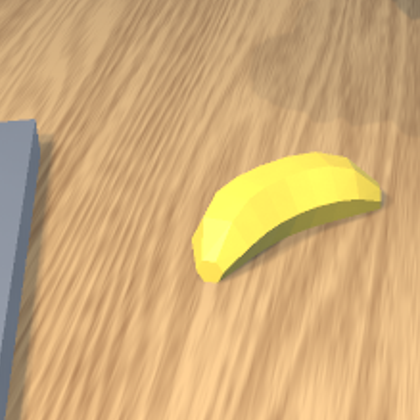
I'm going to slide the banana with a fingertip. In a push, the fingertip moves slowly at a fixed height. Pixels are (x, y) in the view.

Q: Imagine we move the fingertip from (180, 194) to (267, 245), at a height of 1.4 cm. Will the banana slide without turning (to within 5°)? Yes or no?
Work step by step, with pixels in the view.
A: In the view, it goes mostly right.
The center of mass is at (279, 205).
The push's line passes below the center of mass.
Pushing right, below the center of mass, turns it counterclockwise.
Answer: No
